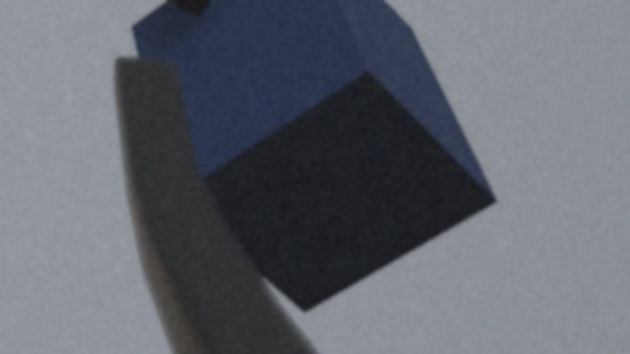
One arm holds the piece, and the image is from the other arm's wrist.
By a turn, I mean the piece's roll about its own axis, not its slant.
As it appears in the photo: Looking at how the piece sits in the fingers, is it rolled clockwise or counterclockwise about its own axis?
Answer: Clockwise
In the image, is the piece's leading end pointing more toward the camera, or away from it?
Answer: Toward
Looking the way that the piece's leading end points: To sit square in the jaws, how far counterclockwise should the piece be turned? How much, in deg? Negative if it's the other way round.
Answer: -15
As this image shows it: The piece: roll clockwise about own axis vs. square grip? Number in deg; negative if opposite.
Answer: 15
